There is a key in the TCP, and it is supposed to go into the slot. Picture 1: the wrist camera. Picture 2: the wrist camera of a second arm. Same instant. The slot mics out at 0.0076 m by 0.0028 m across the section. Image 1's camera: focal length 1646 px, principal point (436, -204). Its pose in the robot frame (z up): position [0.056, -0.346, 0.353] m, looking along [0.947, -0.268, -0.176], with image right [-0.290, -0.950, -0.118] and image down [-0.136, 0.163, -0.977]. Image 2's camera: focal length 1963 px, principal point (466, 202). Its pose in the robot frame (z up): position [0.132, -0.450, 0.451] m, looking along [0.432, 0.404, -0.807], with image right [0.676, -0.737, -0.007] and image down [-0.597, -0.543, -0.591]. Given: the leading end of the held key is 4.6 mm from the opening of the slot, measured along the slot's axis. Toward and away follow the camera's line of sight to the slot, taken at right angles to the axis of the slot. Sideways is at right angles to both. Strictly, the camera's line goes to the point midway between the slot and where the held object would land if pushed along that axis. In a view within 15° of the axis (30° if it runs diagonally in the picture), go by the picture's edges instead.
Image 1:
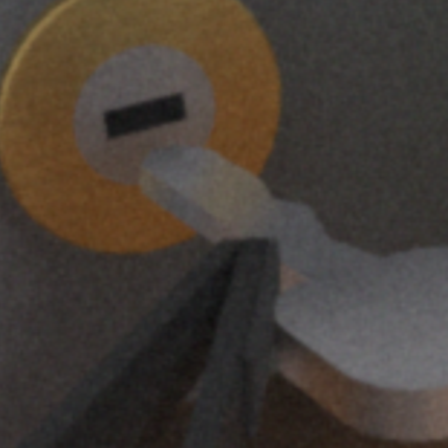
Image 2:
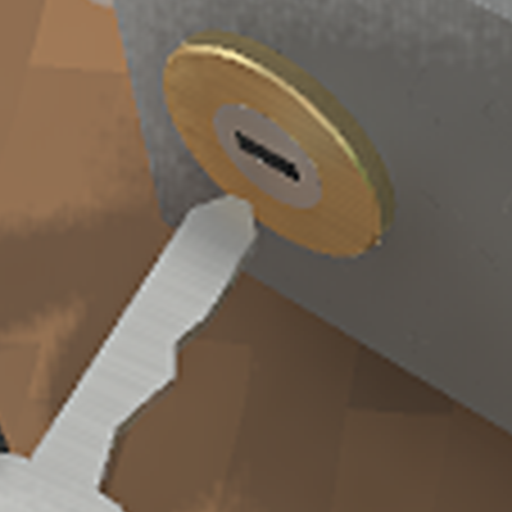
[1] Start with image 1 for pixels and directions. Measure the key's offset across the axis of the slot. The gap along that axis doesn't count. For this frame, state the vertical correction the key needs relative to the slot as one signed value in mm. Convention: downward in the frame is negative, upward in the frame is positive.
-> +3 mm
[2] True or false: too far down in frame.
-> True
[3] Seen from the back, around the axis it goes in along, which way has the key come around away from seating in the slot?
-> Clockwise
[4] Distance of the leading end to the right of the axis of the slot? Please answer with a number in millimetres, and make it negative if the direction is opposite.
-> 0
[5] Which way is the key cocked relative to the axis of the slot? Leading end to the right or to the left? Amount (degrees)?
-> left, 11°
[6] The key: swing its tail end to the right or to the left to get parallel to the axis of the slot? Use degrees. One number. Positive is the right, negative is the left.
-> -11
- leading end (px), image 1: (163, 160)
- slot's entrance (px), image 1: (145, 115)
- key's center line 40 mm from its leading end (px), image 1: (413, 324)
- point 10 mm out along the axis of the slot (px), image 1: (174, 148)
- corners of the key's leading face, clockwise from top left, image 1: (152, 149), (174, 144), (175, 170), (153, 175)
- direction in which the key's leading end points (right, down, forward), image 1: [-0.57, -0.11, 0.81]
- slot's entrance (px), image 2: (267, 156)
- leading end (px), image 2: (240, 205)
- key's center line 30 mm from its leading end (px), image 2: (81, 460)
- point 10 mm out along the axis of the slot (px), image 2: (201, 225)
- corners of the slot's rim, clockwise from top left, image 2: (235, 130), (297, 165), (299, 183), (238, 147)
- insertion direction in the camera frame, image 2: [0.58, -0.66, 0.48]
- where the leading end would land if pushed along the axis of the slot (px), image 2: (270, 174)
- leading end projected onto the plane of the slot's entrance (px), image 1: (150, 144)
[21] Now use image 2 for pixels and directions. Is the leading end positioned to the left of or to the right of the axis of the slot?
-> right
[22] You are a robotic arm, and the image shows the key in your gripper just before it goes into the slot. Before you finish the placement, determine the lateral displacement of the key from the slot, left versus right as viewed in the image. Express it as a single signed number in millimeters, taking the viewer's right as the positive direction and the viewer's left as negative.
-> +1 mm
